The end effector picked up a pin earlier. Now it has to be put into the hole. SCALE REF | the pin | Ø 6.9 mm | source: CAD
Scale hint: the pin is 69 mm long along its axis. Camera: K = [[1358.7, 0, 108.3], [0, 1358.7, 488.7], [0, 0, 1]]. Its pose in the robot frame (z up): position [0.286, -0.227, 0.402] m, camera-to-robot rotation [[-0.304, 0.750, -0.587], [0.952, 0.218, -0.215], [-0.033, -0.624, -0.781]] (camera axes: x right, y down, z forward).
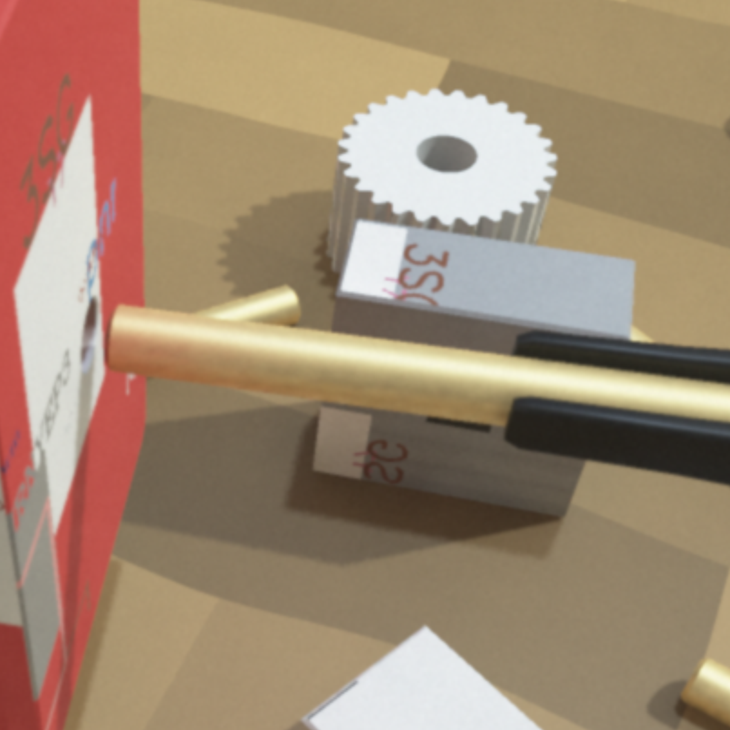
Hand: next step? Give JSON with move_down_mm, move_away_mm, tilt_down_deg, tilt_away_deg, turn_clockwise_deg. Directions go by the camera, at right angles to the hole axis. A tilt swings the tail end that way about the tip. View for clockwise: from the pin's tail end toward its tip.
{"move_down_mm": 0.0, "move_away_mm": 0.0, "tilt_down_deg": 0, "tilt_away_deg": 0, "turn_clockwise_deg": 0}
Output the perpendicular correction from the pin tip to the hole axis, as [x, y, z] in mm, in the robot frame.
[0.0, 0.0, 0.0]
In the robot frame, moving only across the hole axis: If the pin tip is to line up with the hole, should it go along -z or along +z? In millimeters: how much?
0.0 mm
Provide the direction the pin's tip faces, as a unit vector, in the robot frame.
[0.09, -1.00, 0.00]
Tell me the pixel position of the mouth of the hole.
[89, 334]
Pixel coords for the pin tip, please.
[109, 337]
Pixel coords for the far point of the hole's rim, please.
[96, 335]
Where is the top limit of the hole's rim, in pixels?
[94, 297]
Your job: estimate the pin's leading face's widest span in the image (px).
53 px
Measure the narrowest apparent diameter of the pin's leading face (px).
9 px
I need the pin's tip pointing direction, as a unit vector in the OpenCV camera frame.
[-0.98, -0.15, 0.16]
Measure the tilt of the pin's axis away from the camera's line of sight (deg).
80°
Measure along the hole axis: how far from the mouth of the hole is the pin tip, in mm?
2.1 mm
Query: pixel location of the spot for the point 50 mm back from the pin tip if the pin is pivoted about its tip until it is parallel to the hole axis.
[605, 404]
